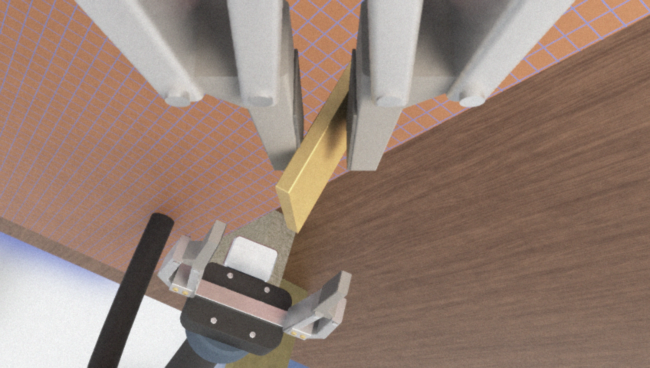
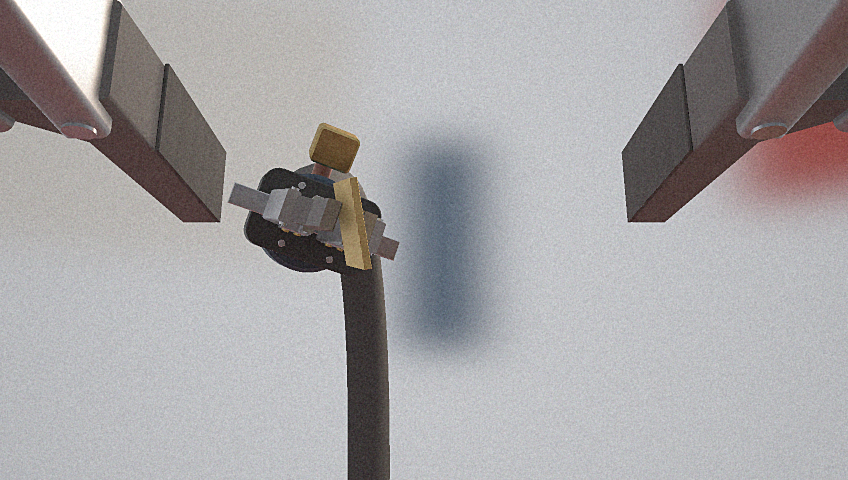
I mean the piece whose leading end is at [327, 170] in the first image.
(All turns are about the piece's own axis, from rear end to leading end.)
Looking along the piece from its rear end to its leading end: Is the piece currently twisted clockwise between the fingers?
yes
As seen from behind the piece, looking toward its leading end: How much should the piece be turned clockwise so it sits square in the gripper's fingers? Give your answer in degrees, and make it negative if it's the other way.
-29
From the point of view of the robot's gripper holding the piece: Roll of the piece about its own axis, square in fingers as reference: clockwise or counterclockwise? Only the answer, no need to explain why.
clockwise
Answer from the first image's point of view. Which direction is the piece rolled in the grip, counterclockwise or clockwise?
clockwise
